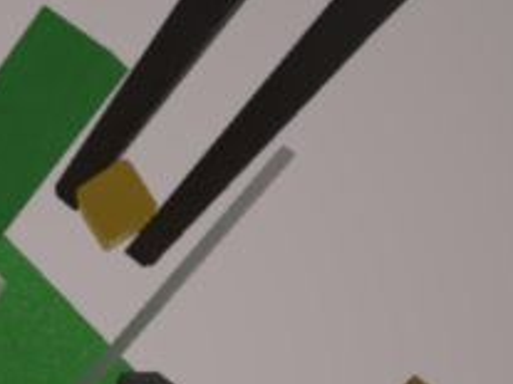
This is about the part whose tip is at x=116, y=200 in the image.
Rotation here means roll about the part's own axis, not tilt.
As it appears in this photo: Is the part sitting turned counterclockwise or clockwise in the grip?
clockwise
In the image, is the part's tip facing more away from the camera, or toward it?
toward
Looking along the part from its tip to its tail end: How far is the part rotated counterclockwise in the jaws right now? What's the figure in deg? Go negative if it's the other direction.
-18
